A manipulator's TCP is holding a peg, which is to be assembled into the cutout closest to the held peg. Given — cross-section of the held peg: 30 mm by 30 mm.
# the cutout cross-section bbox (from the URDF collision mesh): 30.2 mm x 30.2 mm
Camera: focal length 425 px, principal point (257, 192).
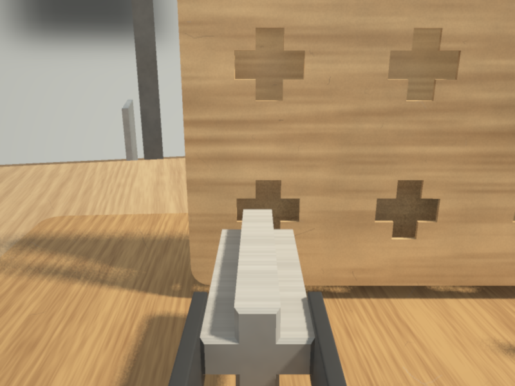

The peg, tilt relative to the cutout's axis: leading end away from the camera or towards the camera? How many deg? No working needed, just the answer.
0°
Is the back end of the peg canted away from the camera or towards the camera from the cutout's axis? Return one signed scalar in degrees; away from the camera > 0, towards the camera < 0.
0
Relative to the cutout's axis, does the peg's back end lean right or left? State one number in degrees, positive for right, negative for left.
0
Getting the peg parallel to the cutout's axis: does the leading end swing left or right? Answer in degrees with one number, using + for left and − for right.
0
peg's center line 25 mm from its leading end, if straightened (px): (257, 268)
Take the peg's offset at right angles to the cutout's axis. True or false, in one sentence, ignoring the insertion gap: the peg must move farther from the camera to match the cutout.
False, it must not move farther from the camera.
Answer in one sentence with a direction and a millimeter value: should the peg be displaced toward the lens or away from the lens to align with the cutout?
It should be displaced 5 mm toward the lens.
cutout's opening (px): (268, 210)
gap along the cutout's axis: 23 mm
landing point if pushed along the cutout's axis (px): (257, 221)
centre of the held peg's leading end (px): (257, 240)
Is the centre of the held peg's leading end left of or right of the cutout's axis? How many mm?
5 mm left
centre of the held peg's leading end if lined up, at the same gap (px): (269, 228)
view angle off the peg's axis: 24°
